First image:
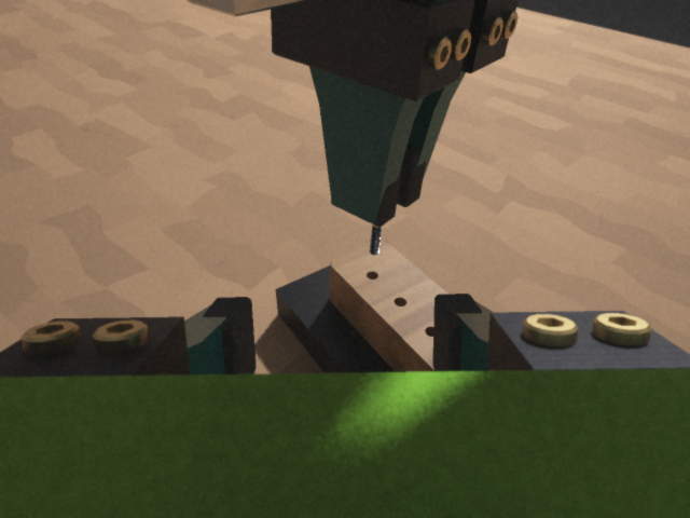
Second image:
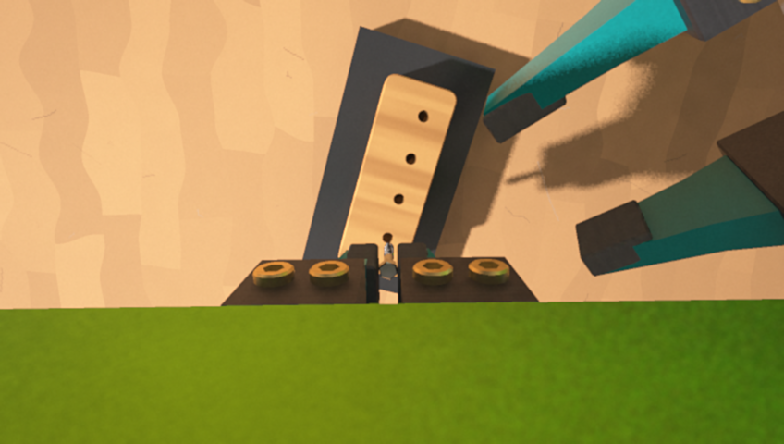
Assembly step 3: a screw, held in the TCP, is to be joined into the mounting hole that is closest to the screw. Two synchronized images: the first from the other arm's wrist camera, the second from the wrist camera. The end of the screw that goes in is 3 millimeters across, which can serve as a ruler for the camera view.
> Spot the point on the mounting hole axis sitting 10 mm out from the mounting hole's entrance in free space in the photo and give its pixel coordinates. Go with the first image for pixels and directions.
[374, 251]
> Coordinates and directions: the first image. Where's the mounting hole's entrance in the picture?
[372, 275]
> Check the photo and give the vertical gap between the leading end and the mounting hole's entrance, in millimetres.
10 mm
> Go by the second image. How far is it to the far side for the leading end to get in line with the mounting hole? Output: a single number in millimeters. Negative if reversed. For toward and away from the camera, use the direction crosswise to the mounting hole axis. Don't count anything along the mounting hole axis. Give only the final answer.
0
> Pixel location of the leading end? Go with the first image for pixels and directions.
[374, 252]
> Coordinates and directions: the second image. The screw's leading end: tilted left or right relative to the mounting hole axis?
right
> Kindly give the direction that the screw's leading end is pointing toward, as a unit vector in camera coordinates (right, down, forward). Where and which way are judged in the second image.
[0.01, -0.25, 0.97]
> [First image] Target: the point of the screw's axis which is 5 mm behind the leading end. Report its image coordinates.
[375, 239]
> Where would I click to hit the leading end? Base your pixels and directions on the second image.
[389, 247]
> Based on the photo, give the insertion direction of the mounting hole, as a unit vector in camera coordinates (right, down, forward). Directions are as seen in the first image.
[-0.02, 0.75, 0.66]
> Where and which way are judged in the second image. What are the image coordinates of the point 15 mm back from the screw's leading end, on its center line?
[388, 264]
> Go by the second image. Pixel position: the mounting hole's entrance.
[387, 237]
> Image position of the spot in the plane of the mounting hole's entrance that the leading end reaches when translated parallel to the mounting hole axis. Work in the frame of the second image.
[387, 237]
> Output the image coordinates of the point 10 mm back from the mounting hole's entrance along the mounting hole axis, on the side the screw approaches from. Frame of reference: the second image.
[388, 247]
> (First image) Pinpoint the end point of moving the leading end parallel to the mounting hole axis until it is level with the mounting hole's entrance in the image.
[372, 275]
